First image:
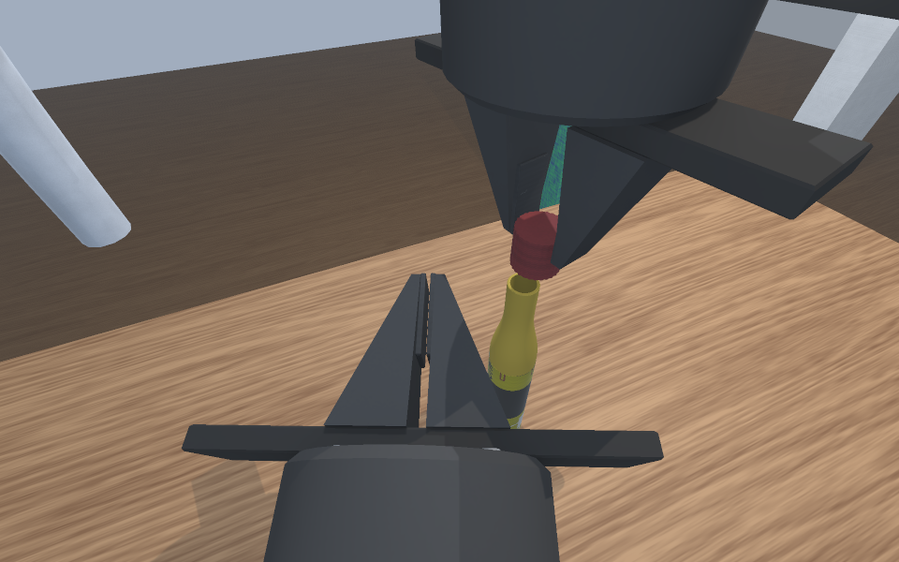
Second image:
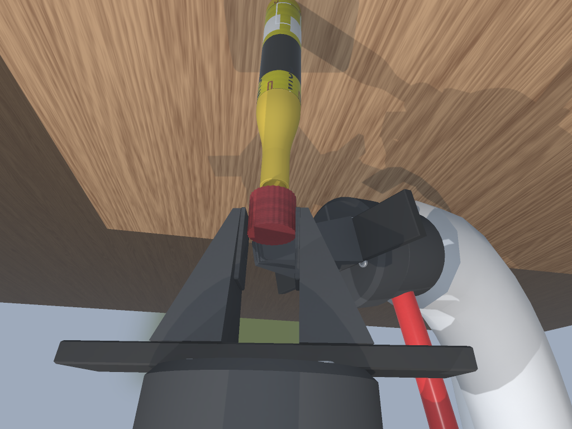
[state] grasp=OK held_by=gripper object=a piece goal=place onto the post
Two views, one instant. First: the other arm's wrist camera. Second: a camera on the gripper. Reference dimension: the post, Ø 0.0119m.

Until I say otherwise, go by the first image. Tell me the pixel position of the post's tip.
[523, 283]
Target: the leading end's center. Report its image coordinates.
[535, 262]
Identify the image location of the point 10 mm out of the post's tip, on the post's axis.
[526, 263]
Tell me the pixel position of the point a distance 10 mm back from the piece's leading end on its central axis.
[539, 240]
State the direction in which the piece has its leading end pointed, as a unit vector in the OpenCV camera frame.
[0.02, 0.69, 0.73]
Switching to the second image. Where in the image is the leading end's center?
[273, 198]
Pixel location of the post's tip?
[274, 187]
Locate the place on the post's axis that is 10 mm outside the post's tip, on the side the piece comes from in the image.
[273, 208]
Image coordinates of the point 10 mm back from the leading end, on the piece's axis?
[272, 221]
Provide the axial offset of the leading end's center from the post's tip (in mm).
8.1
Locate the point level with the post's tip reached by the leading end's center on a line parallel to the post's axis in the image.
[273, 181]
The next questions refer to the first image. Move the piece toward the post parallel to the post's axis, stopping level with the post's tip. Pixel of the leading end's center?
[532, 278]
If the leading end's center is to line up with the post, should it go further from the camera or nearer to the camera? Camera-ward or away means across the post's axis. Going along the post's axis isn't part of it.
Nearer
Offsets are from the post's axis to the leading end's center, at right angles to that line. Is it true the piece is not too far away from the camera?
No
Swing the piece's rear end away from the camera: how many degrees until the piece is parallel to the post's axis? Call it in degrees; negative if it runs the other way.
+1
